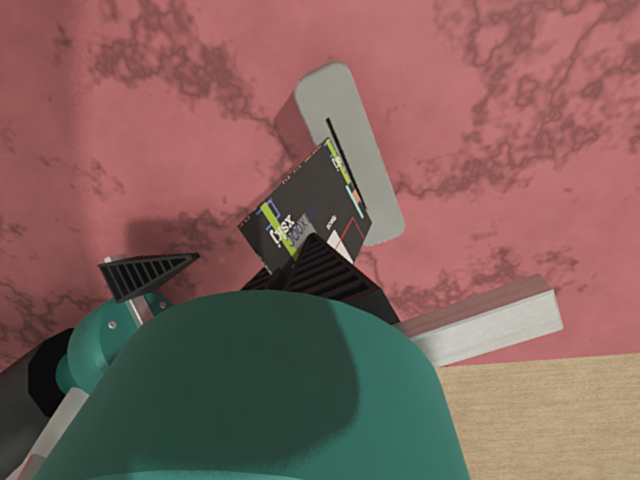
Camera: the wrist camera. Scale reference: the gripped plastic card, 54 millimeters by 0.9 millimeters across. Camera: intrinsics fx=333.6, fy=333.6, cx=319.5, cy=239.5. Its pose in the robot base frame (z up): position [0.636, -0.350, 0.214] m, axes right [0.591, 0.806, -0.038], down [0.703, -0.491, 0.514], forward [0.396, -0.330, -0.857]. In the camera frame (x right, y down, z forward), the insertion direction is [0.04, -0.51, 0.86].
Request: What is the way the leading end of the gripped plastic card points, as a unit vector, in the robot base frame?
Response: [0.11, 0.32, -0.94]
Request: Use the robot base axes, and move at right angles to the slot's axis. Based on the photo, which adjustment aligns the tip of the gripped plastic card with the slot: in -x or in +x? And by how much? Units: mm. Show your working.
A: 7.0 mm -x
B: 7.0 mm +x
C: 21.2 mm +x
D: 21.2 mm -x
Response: Move right ≈ -1.2 mm, along [0.47, 0.88, 0.00]
Move away from the camera ≈ -7.3 mm, along [0.88, -0.47, 0.00]
x: -1.2 × 0.47 + -7.3 × 0.88 = -7.0 mm
Final answer: A
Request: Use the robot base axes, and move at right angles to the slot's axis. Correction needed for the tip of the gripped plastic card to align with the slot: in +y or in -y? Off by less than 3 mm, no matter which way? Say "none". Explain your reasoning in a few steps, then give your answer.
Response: Move right ≈ -1.2 mm, along [0.47, 0.88, 0.00]
Move away from the camera ≈ -7.3 mm, along [0.88, -0.47, 0.00]
y: -1.2 × 0.88 + -7.3 × -0.47 = 2.4 mm
Final answer: none
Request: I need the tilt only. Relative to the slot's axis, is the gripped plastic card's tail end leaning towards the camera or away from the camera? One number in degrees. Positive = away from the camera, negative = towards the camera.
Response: 3
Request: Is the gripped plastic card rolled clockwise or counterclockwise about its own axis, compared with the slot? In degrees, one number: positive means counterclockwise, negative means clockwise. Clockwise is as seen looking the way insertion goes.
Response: 5
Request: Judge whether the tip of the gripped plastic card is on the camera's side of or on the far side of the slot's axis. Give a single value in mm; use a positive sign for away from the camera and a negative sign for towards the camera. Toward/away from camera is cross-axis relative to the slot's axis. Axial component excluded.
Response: 7.3
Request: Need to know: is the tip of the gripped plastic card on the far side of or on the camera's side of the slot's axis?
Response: far side
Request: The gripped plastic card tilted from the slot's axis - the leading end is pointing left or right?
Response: right
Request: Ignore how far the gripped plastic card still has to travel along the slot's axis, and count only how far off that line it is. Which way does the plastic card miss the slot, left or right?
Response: right
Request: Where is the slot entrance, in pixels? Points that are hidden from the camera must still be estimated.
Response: (347, 167)
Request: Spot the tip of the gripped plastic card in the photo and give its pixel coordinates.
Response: (351, 182)
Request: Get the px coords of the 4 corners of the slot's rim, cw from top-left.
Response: (325, 120), (329, 118), (366, 208), (363, 210)
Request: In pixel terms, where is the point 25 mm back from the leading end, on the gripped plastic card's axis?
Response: (336, 204)
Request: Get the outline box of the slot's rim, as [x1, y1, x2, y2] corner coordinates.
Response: [325, 118, 366, 210]
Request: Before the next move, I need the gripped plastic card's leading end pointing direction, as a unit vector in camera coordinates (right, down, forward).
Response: [0.35, -0.56, 0.75]
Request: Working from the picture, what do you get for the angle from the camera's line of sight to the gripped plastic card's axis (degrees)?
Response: 31
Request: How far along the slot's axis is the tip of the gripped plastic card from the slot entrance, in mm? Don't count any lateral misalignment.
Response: 3.6 mm
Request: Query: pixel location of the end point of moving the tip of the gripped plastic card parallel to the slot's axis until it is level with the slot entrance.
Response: (350, 179)
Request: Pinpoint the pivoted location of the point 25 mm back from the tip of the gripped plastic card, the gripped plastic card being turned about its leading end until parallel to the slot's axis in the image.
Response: (353, 201)
